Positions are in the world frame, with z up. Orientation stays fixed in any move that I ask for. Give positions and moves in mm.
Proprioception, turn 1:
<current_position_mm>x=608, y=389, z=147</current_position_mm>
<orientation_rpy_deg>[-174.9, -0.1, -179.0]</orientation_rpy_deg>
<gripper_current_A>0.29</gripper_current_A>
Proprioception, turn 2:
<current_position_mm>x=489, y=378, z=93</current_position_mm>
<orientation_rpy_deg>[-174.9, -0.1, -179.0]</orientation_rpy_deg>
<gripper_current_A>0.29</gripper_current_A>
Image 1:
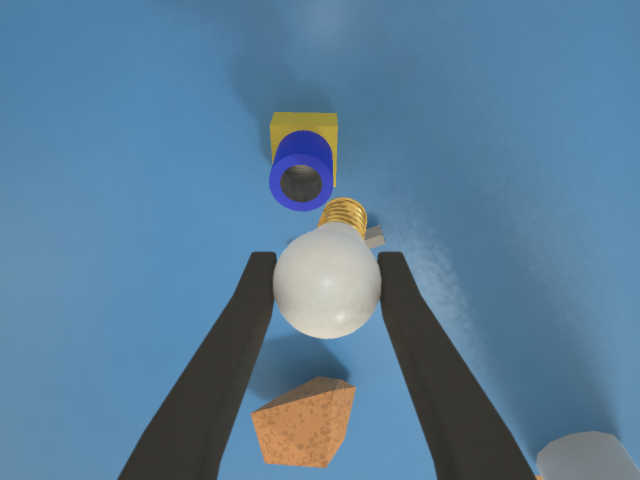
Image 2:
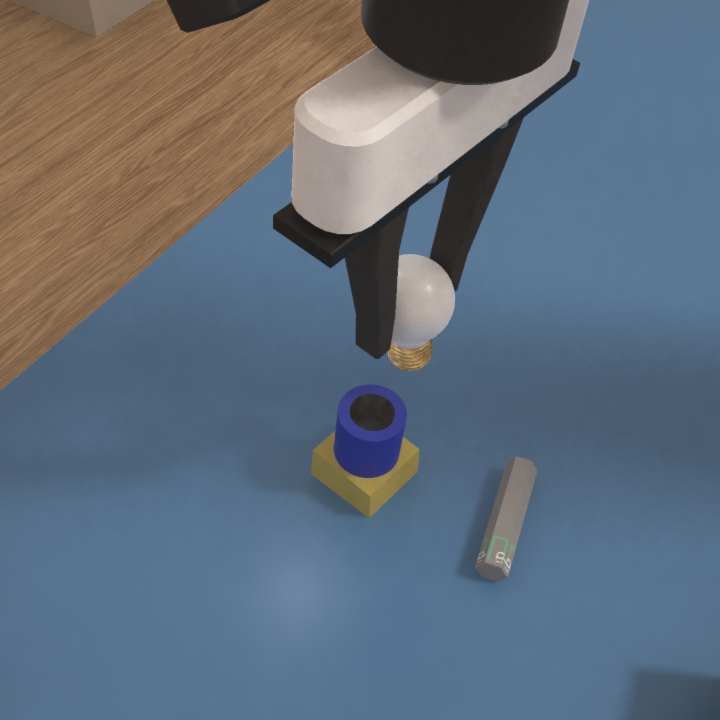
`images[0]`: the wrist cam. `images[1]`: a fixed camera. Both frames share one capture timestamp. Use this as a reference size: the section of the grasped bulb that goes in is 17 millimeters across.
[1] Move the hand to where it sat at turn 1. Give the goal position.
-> x=608, y=389, z=147
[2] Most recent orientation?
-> [-174.9, -0.1, -179.0]
